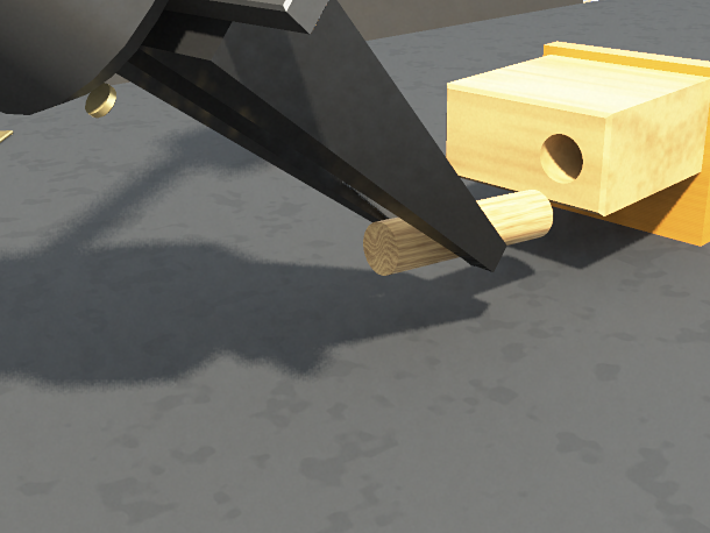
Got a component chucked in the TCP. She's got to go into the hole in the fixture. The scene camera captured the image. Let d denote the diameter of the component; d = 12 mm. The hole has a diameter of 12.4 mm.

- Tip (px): (533, 213)
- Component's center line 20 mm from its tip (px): (476, 226)
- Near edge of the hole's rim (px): (580, 150)
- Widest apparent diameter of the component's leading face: 49 px
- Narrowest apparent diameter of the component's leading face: 37 px
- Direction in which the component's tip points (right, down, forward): [0.81, -0.19, 0.55]
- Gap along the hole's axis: 7.7 mm
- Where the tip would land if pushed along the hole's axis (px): (552, 205)
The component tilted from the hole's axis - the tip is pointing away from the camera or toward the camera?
Toward
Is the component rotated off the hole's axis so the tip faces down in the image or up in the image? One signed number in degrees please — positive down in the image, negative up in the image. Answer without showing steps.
7
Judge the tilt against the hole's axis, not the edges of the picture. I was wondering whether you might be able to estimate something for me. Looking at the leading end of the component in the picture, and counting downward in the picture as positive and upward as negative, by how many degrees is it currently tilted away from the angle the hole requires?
+7°
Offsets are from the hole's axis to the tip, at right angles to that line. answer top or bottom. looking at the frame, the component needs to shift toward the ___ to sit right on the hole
top
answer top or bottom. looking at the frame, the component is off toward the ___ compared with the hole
bottom
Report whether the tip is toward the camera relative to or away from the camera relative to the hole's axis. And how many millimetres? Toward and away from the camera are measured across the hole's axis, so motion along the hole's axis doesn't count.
7.9 mm away
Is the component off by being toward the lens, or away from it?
Away from the lens, 7.9 mm.
